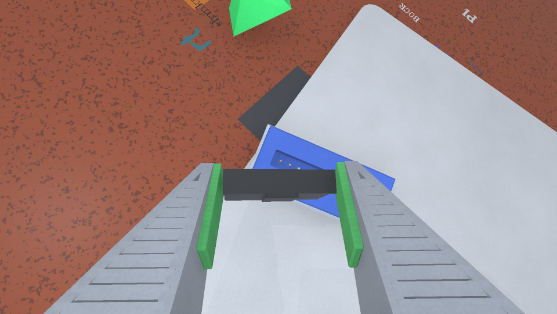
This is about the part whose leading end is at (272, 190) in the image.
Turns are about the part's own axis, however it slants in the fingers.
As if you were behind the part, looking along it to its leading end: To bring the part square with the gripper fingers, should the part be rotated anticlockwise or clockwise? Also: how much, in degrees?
Clockwise, 2°
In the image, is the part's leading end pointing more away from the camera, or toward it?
Away
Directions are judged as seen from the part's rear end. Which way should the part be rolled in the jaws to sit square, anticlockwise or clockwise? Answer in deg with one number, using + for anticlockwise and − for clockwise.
-2
